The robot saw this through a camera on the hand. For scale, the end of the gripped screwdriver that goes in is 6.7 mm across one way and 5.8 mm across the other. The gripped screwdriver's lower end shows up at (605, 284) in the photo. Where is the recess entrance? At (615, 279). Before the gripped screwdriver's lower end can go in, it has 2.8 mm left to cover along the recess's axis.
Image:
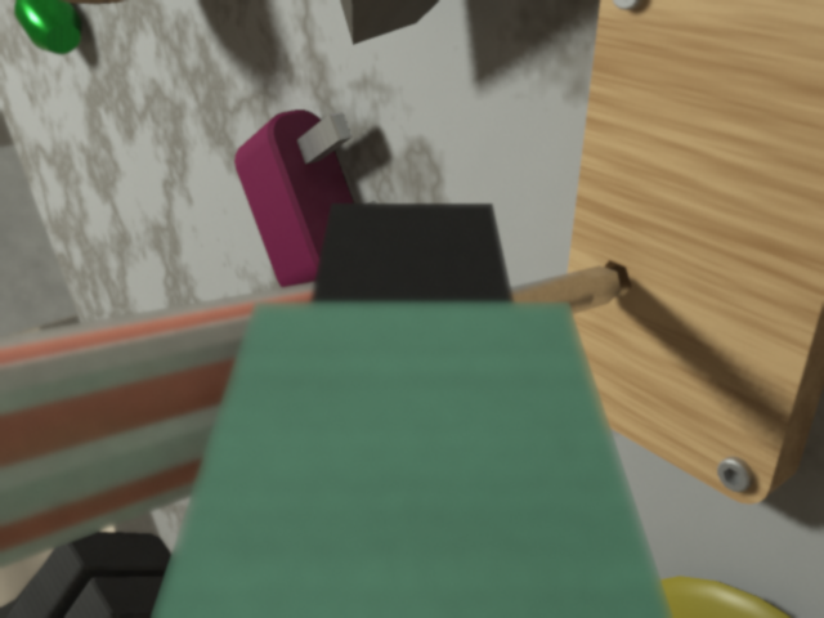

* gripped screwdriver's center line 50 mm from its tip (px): (415, 336)
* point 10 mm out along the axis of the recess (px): (577, 295)
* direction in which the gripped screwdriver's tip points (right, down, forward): [0.65, -0.15, 0.74]
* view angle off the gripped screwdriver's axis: 29°
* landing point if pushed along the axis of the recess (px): (615, 279)
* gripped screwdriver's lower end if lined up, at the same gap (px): (605, 283)
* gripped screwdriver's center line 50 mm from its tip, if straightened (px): (374, 385)

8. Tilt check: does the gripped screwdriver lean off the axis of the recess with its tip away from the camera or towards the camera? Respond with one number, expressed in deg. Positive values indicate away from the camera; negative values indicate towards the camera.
13

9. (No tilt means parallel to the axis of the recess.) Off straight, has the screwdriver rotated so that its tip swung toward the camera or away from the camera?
Away from the camera

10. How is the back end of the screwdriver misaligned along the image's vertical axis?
Tilted up

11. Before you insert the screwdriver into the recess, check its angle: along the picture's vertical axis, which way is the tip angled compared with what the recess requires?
Down

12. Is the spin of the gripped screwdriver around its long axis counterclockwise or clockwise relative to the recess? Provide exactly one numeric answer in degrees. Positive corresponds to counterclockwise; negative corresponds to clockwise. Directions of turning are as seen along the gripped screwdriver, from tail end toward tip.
0
